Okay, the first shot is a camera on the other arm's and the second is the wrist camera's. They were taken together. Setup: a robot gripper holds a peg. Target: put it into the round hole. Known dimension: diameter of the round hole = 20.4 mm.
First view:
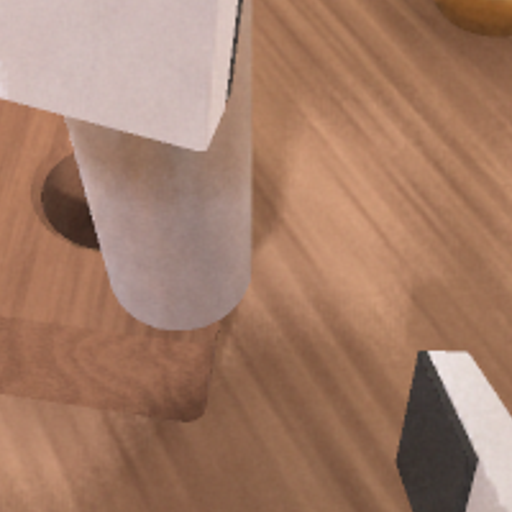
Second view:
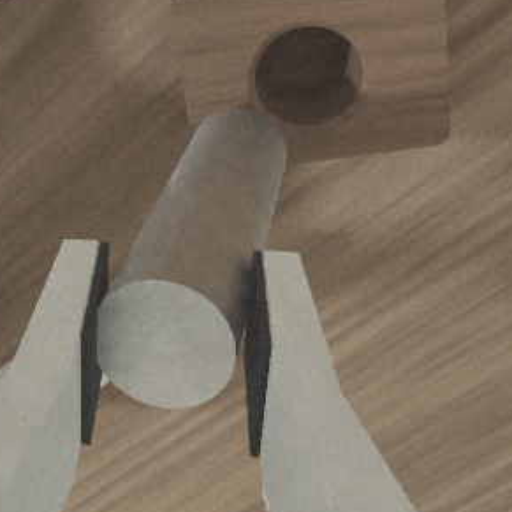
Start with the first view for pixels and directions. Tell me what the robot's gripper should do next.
Tilt the peg's back end 7 degrees right and 8 degrees away from the camera, pivoting on its tip. Shift the peg 9.7 mm left and 16.3 mm away from the camera. Then push it straight in.
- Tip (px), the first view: (179, 265)
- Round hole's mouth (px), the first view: (111, 188)
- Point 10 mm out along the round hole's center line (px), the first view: (111, 140)
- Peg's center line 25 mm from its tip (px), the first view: (164, 157)
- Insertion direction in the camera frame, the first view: [0.04, 0.61, 0.79]
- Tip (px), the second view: (238, 153)
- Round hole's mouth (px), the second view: (309, 79)
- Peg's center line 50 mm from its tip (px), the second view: (190, 274)
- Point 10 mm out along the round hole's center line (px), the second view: (314, 99)
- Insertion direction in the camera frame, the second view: [0.08, -0.43, 0.90]
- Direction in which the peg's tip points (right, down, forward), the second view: [0.25, -0.35, 0.90]
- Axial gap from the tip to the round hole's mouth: 4.2 mm
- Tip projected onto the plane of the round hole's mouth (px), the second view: (237, 144)
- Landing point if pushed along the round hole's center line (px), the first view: (177, 283)
